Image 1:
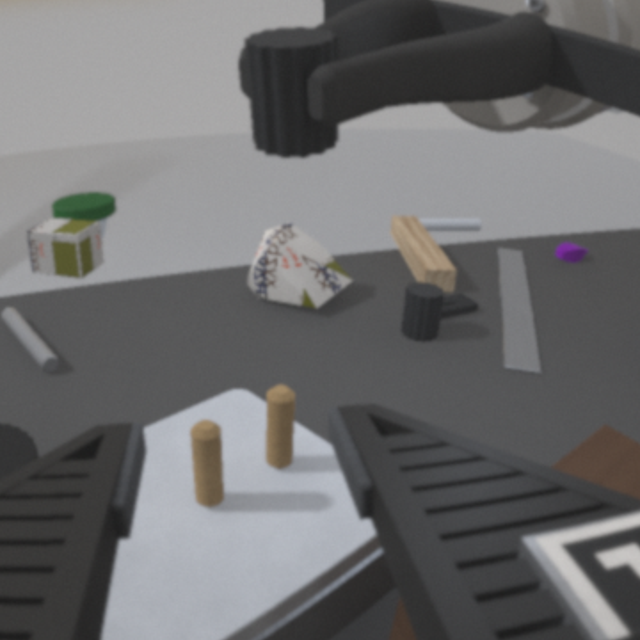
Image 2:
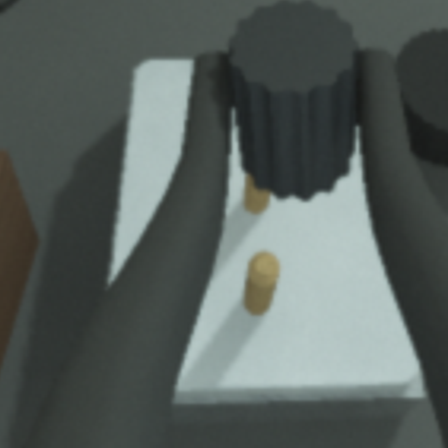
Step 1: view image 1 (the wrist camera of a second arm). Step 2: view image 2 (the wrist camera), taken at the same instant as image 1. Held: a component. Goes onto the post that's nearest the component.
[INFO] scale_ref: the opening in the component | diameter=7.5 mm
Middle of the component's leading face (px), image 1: (295, 140)
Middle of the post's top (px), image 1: (281, 389)
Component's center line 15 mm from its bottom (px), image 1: (292, 74)
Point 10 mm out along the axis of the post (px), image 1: (281, 354)
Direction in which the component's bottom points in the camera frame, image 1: [0.07, 0.76, 0.64]
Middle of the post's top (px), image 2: (264, 265)
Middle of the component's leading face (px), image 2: (296, 149)
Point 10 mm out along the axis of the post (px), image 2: (268, 248)
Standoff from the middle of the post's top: 61 mm
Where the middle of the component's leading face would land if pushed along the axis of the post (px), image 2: (266, 280)
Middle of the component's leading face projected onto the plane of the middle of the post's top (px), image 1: (289, 384)
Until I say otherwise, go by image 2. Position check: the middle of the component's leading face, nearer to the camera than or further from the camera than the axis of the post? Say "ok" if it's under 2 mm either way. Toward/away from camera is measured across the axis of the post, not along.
Nearer
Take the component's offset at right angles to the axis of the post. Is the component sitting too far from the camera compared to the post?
No
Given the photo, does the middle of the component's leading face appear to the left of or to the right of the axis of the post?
Right
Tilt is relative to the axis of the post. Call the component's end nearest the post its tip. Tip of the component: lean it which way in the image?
Left
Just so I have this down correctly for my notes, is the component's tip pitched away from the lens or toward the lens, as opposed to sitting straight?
Toward
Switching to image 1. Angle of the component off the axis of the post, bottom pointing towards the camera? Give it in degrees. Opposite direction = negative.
-13
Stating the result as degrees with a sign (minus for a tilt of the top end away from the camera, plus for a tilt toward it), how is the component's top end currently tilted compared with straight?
+13°
